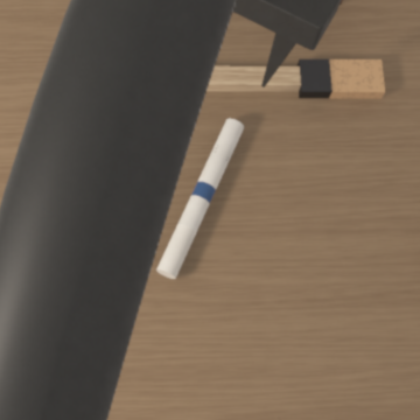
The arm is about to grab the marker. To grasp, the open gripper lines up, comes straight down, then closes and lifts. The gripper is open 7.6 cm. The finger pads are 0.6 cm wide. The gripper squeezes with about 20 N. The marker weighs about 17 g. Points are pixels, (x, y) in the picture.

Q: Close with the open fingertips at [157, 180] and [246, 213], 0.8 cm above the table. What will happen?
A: It's held firmly, and lifts cleanly.
